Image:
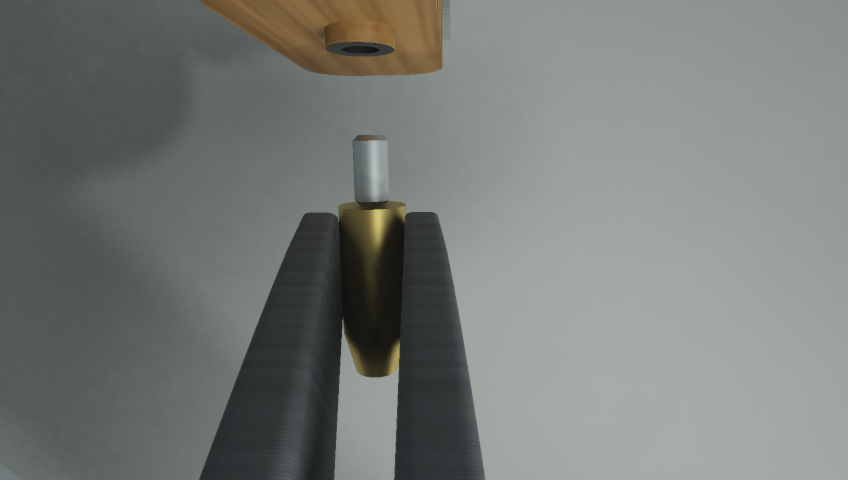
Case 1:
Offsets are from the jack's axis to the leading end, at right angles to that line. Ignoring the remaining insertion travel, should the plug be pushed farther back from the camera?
Yes.
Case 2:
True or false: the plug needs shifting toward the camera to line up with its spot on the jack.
False
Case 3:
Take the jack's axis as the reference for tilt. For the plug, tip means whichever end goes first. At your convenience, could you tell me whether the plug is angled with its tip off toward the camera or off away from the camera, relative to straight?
Toward
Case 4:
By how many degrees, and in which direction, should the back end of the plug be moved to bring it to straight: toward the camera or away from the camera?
3.3°, toward the camera
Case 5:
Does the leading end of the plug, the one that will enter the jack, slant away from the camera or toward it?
toward
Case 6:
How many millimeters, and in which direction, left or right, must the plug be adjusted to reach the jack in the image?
1 mm, left
